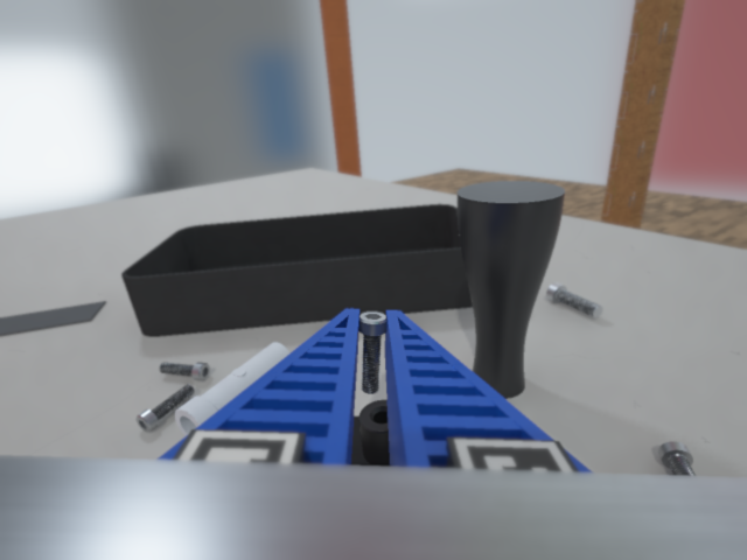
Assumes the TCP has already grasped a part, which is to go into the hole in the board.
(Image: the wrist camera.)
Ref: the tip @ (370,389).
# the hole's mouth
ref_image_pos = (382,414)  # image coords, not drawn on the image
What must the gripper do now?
Tilt the part's top 7° left and 7° closer to the camera, pivoting on its tip. Move the part 3.4 mm right and 1.0 mm farther from the camera. Then push it straight in.
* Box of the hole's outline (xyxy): [373, 408, 391, 421]
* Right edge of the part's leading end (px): (378,389)
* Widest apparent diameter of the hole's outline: 19 px
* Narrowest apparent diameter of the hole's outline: 13 px
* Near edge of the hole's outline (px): (383,421)
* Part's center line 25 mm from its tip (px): (372,319)
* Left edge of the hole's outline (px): (373,415)
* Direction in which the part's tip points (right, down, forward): [-0.04, 0.95, 0.29]
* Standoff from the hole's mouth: 12.0 mm
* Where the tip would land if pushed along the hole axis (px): (372,417)
